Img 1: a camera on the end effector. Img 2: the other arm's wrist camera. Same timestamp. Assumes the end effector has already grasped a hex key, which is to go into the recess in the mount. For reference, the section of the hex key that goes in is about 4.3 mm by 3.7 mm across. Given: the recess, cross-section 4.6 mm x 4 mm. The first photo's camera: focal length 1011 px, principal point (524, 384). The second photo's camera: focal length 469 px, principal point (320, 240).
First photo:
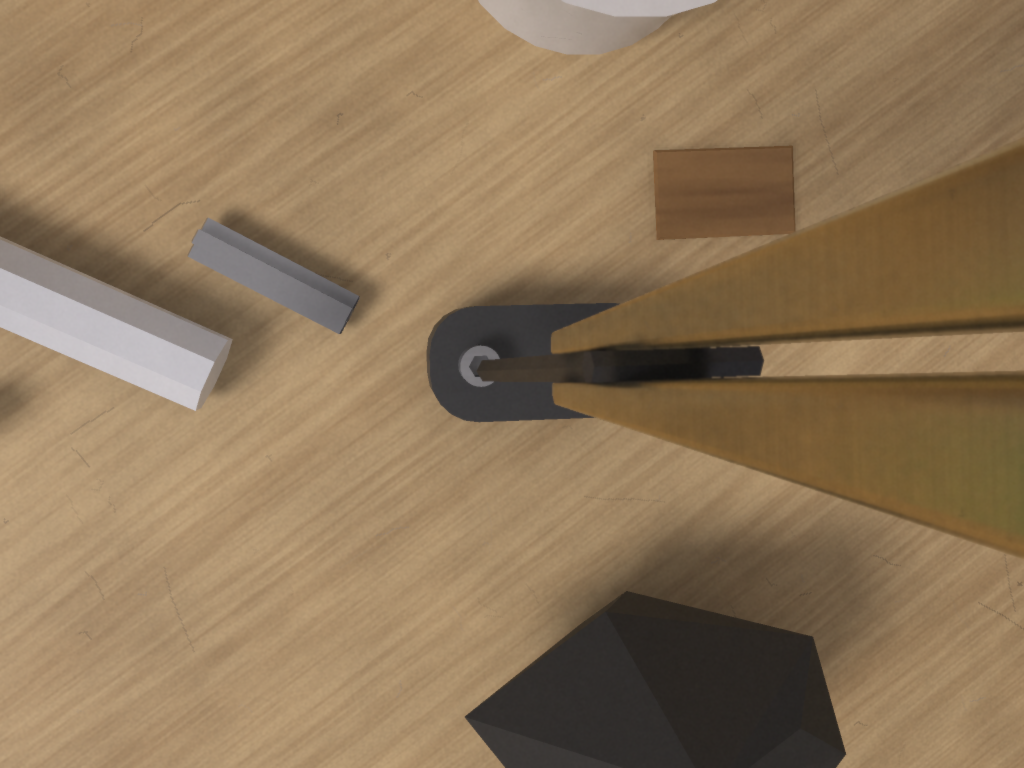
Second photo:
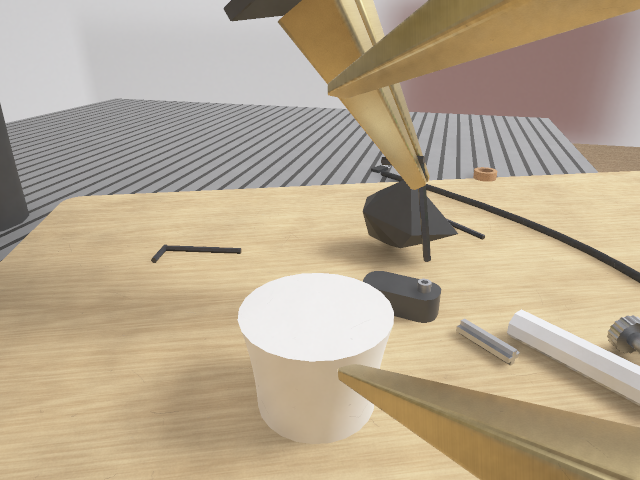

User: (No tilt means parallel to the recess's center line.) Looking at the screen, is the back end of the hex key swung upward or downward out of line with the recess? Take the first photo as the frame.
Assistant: upward

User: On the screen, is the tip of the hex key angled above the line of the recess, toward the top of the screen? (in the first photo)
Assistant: No

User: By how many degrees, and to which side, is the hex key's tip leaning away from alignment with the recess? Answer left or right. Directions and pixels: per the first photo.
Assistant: 8 degrees, left
